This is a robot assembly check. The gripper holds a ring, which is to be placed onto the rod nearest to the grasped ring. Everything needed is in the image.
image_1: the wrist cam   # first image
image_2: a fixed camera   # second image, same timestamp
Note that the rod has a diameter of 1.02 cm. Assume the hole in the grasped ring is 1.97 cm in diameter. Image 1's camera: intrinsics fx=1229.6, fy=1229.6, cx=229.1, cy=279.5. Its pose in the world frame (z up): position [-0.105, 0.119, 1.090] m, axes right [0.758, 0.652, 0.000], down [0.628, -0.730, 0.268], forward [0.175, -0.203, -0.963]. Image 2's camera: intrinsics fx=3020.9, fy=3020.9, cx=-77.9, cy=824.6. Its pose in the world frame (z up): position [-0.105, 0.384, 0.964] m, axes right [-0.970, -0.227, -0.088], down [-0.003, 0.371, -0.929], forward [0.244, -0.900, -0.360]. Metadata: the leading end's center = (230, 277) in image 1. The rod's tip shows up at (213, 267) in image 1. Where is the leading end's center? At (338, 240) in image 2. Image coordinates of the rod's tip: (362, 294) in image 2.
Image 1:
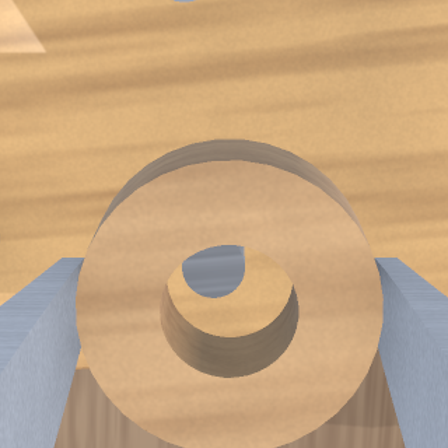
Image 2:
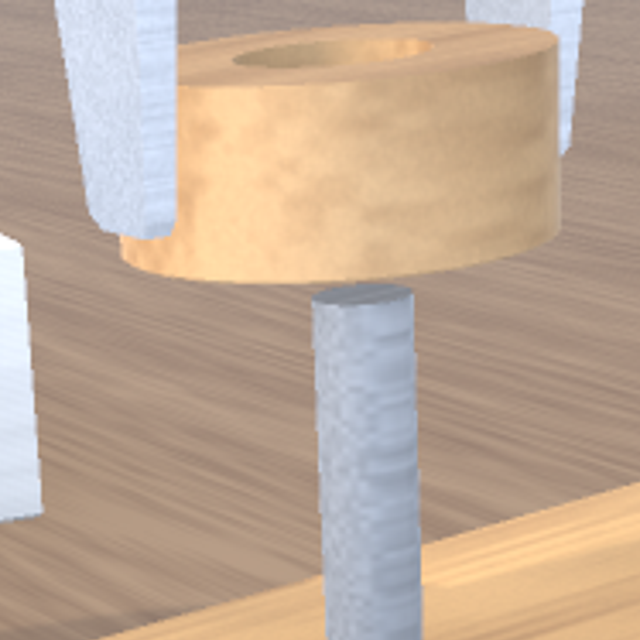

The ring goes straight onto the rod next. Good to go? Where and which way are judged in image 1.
Yes. It's lined up and straight, so guide it straight on.
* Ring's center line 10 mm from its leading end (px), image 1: (229, 295)
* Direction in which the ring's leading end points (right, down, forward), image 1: [0.01, -0.27, 0.96]
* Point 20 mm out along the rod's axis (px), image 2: (355, 93)
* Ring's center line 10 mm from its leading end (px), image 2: (335, 139)
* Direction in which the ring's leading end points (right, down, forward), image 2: [0.08, 0.93, 0.35]
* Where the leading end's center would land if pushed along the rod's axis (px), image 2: (341, 299)
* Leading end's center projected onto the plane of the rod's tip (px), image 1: (229, 267)
